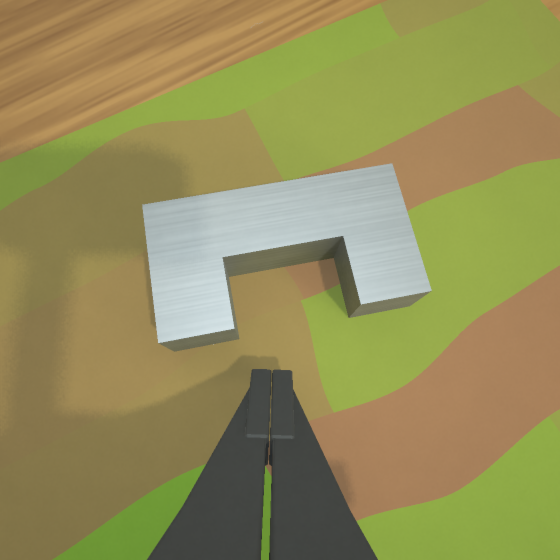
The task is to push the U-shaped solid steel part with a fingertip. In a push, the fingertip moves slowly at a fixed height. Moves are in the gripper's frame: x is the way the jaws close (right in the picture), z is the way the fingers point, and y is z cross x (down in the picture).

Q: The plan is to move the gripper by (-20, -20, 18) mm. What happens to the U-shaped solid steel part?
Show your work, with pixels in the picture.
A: The push goes from (271, 382) to (210, 291).
In the picture, it goes mostly up.
The center of mass is at (280, 248).
The push's line passes left of the center of mass.
Pushing up, left of the center of mass, turns it clockwise.
Answer: It slides, and turns clockwise by about 20° (seen from above).
